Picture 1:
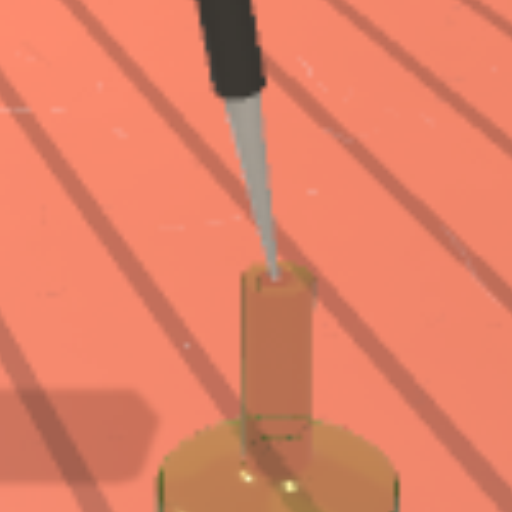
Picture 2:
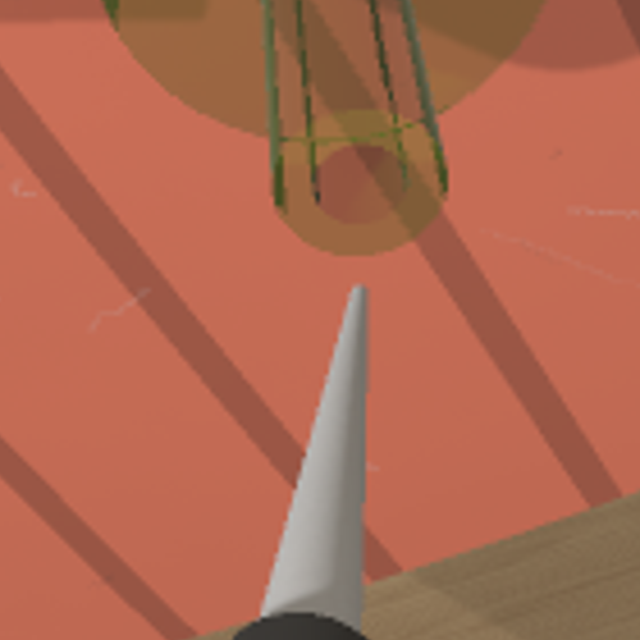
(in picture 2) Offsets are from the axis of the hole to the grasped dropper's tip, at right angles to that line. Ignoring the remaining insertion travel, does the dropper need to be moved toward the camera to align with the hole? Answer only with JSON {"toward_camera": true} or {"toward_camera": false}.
{"toward_camera": true}
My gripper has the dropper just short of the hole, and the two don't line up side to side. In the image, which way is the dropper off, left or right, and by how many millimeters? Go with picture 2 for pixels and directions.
Left, 1.1 mm
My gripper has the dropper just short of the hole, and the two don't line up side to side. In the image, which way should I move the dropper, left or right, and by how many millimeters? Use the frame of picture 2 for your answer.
Right, 1.1 mm
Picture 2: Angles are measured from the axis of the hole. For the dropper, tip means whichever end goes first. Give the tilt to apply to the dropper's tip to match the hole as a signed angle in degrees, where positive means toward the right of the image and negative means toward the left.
-9°
